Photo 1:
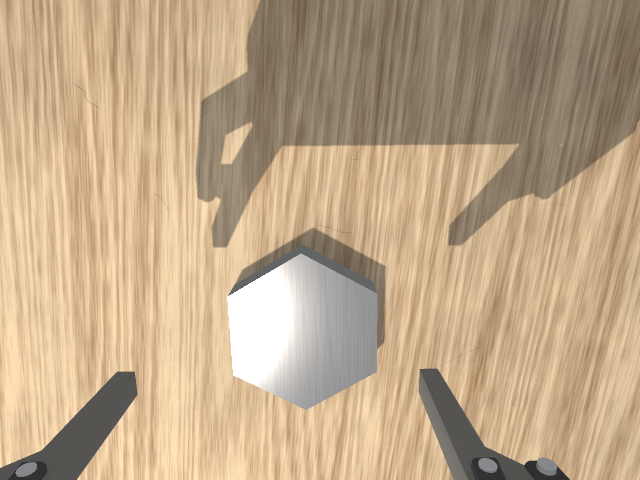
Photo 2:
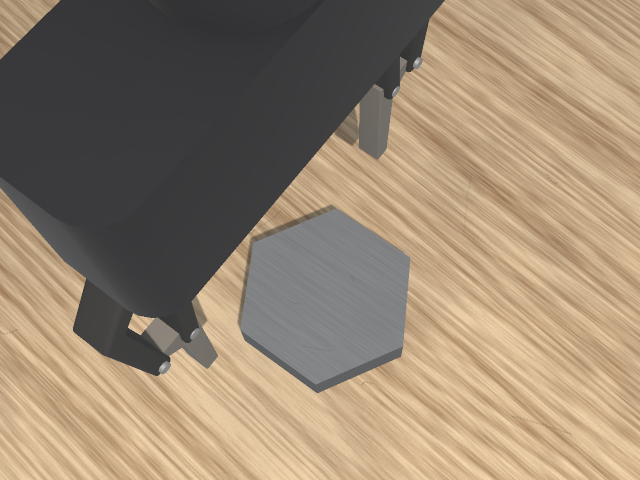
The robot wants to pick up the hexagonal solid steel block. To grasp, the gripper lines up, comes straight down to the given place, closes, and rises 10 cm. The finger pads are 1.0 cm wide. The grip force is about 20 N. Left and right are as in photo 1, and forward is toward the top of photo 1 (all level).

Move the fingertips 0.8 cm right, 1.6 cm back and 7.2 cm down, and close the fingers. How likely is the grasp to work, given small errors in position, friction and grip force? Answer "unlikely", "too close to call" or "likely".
likely
